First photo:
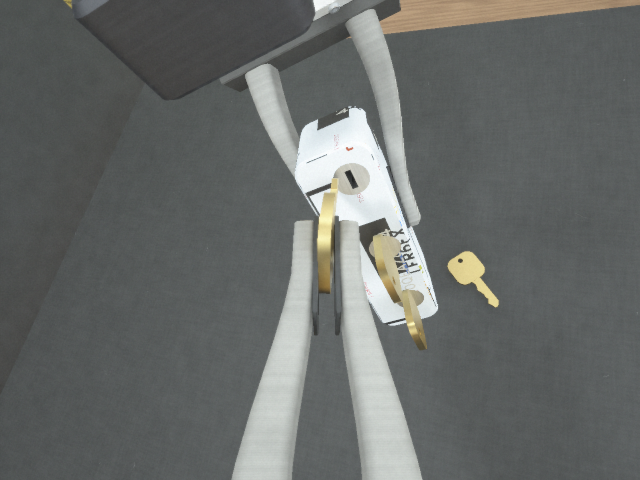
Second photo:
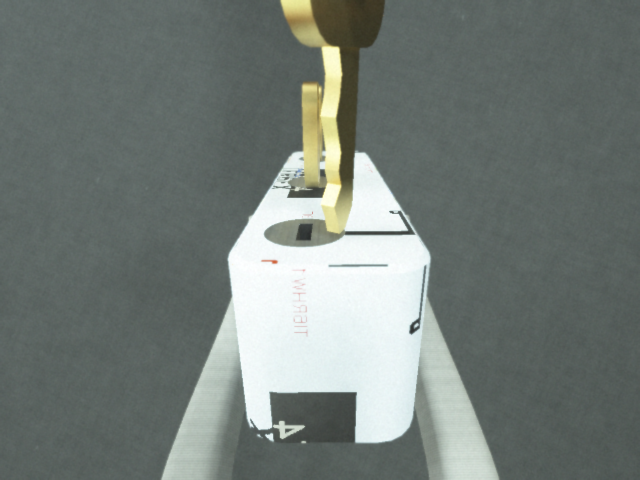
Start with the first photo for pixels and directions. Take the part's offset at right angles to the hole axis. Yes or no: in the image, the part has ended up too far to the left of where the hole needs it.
Yes

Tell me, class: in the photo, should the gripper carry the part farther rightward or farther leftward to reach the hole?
It should carry it farther rightward.

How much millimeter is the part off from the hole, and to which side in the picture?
6.0 mm to the left

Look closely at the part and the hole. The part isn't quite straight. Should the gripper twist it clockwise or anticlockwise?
anticlockwise

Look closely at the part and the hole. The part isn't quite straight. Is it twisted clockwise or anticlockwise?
clockwise

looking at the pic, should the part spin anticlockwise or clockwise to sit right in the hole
anticlockwise

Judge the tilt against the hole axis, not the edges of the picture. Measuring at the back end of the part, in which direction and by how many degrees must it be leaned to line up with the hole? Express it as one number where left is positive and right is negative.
-3°

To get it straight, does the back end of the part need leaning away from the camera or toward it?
Away from the camera

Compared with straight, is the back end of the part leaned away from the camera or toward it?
Toward the camera

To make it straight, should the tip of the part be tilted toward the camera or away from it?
The tip should be tilted 5° toward the camera.
